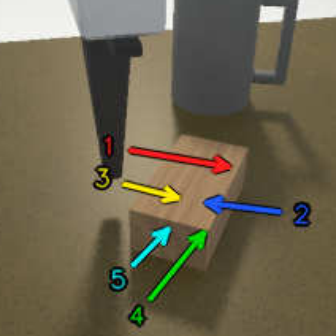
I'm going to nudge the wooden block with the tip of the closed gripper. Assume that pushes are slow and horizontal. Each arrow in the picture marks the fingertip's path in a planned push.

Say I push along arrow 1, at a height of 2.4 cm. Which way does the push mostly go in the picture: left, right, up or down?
right

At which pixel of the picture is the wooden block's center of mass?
(192, 195)

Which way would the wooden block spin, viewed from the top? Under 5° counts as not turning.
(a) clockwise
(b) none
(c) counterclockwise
a
